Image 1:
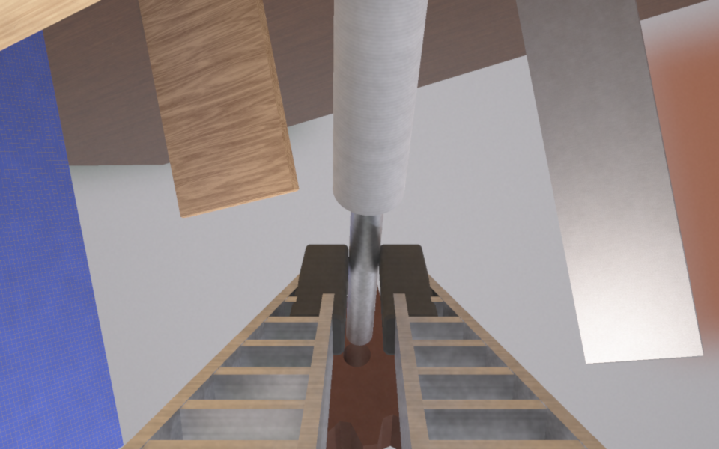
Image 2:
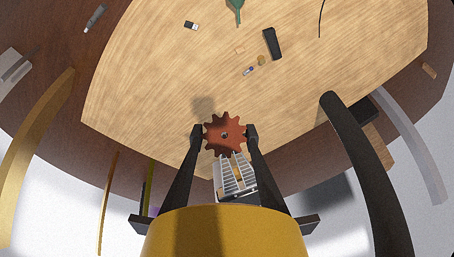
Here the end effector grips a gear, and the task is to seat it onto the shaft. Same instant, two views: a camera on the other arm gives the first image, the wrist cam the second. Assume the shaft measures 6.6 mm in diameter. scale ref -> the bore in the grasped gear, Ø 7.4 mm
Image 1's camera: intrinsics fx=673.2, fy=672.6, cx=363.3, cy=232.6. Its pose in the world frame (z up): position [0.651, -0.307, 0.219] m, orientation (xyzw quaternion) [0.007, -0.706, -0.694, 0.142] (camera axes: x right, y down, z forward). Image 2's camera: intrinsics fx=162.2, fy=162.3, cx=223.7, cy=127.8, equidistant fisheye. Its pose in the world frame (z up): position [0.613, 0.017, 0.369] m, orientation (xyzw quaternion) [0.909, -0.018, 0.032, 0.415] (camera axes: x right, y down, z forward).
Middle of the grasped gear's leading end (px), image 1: [356, 354]
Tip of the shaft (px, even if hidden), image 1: [359, 335]
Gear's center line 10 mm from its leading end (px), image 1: [357, 372]
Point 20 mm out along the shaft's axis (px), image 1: [356, 374]
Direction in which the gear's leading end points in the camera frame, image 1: [0.00, -0.64, -0.77]
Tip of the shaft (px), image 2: [224, 136]
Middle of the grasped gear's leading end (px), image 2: [224, 134]
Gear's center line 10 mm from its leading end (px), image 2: [224, 135]
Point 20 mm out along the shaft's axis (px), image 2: [225, 136]
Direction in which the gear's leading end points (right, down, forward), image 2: [0.00, 0.03, 1.00]
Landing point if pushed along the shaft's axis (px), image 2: [223, 134]
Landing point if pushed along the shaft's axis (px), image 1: [358, 328]
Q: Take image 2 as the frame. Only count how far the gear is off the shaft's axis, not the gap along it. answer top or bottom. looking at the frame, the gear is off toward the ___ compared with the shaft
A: top
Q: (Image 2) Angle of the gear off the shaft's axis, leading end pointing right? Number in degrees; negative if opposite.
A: 2
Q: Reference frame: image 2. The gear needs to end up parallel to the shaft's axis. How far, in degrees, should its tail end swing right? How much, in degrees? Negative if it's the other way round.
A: 2
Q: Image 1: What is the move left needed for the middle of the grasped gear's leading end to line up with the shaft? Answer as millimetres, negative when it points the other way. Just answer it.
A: -0.3
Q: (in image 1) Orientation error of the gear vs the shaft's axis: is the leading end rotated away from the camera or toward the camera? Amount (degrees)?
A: 1 degree toward
